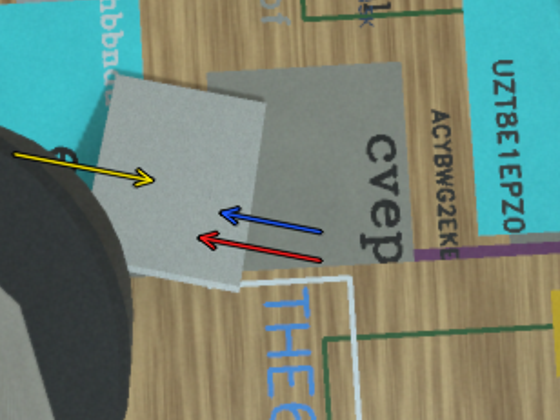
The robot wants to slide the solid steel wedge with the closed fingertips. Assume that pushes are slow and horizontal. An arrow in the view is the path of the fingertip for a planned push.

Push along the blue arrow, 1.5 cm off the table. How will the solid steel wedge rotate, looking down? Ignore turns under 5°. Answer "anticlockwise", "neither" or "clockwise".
neither
